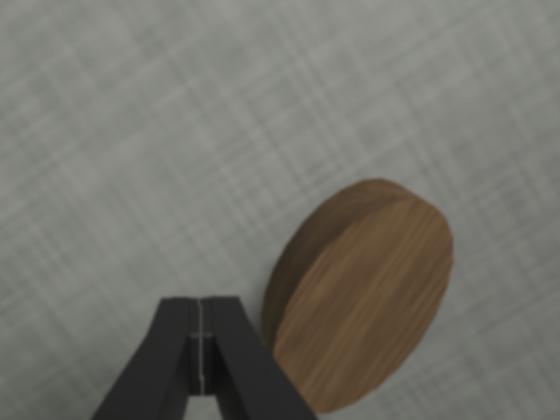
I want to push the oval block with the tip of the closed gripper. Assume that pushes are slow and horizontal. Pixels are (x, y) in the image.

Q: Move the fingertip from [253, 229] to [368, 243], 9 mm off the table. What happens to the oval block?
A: It slides, and turns clockwise by about 40° (seen from above).
